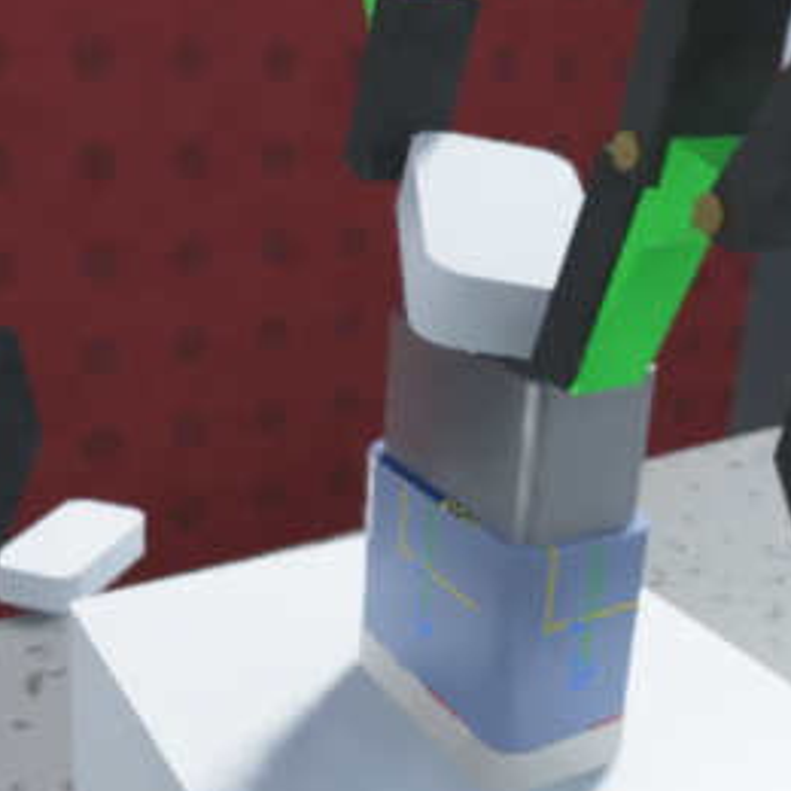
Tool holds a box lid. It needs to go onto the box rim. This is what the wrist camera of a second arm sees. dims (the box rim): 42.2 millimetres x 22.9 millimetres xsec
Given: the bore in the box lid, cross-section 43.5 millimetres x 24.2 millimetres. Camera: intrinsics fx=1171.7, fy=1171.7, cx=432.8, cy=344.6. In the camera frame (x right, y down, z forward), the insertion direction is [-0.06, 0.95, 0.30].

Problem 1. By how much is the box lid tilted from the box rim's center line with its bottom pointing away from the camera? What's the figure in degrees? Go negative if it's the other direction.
15
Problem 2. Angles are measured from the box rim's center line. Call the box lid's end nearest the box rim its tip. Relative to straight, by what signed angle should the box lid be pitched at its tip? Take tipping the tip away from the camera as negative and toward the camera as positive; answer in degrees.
+15°
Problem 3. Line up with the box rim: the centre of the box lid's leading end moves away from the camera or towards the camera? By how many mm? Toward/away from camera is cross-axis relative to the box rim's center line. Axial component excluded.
Towards, 7.7 mm
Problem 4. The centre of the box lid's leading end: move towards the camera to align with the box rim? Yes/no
Yes
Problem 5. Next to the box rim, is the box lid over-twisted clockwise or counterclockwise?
clockwise
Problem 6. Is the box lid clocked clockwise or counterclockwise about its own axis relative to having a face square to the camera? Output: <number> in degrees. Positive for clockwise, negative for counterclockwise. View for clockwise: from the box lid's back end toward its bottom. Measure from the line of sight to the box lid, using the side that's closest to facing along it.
-14
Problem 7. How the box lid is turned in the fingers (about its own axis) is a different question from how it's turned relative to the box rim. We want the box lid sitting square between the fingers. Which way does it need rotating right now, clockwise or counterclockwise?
It needs rotating counterclockwise, by 26°.
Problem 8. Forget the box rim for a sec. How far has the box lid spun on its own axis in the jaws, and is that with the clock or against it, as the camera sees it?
26 degrees with the clock
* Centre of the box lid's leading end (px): (486,273)
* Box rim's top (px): (515,337)
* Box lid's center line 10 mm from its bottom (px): (502,218)
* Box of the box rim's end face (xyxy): [383, 296, 665, 389]
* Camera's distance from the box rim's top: 18.1 cm
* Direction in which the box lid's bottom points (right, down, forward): [-0.22, 0.82, 0.53]
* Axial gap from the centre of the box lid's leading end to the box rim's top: 7.9 mm
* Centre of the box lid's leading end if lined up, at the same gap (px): (520,287)
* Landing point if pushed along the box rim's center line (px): (483,320)
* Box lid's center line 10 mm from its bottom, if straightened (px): (491,210)
